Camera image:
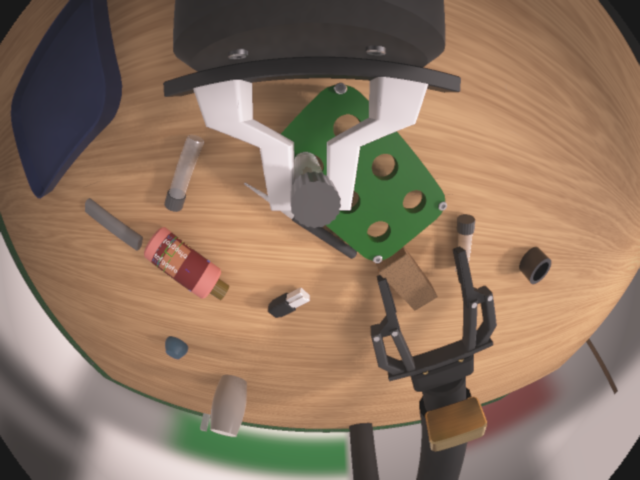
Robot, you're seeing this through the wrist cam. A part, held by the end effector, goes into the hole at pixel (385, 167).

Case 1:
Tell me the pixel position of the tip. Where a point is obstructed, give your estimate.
(305, 163)
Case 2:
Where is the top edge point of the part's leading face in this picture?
(304, 152)
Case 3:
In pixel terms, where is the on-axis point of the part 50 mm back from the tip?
(315, 202)
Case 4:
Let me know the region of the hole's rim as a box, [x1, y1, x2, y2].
[371, 154, 398, 180]
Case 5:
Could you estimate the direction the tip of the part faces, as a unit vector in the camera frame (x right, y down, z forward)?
[-0.12, -0.53, 0.84]
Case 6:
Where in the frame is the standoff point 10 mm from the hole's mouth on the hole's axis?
(390, 172)
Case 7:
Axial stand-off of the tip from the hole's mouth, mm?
4.4 mm
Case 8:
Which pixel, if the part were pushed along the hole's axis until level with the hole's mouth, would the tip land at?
(305, 161)
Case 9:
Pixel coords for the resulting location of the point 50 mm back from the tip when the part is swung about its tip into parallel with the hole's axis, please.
(295, 203)
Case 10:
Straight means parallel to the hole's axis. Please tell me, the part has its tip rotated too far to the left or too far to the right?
Too far to the left.
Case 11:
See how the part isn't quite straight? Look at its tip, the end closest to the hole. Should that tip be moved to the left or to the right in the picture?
Right
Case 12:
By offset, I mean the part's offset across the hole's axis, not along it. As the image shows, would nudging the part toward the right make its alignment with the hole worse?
No
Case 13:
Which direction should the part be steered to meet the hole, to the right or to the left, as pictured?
It should be steered to the right.
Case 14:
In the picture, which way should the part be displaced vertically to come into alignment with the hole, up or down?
Down
